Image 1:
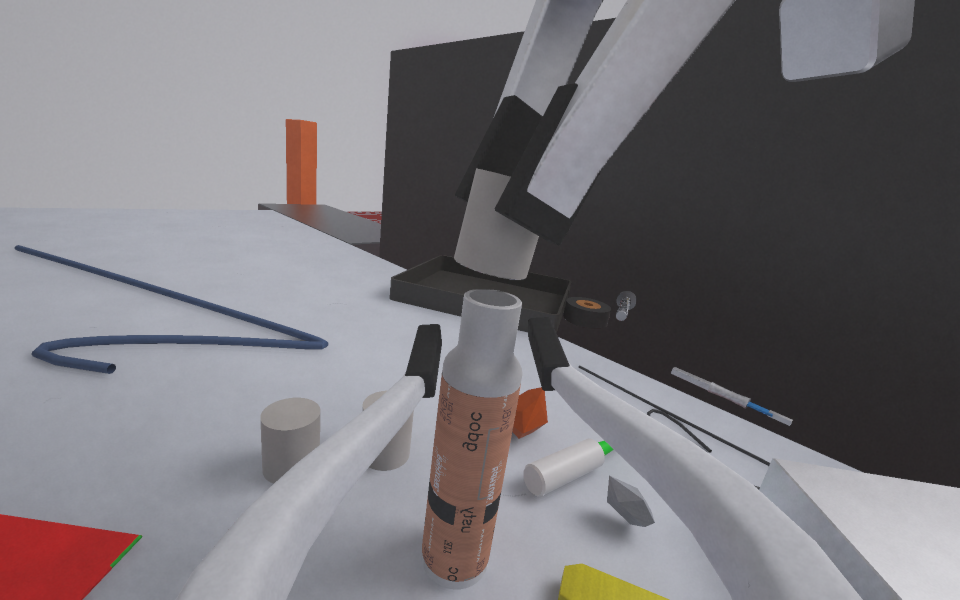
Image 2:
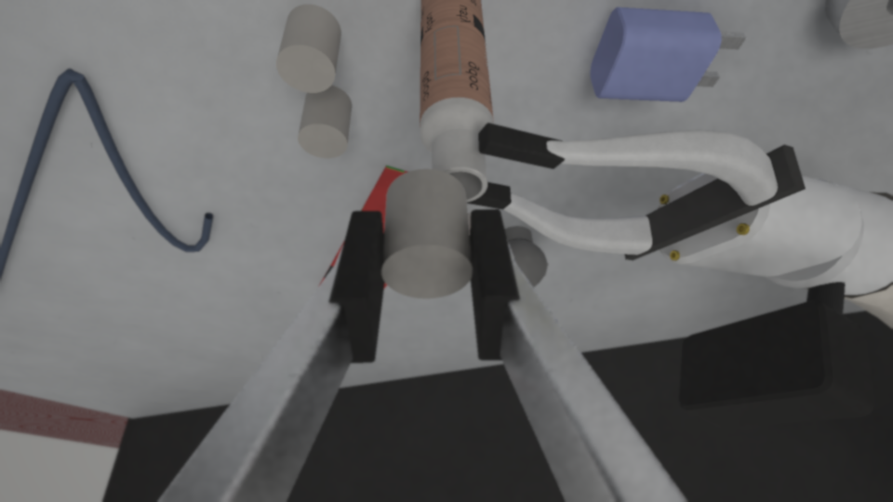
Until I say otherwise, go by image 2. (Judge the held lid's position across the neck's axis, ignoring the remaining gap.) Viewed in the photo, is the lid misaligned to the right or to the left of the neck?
Left
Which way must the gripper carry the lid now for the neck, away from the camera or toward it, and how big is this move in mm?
Away from the camera, 3.1 mm.
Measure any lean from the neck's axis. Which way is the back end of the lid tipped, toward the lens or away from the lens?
Toward the lens
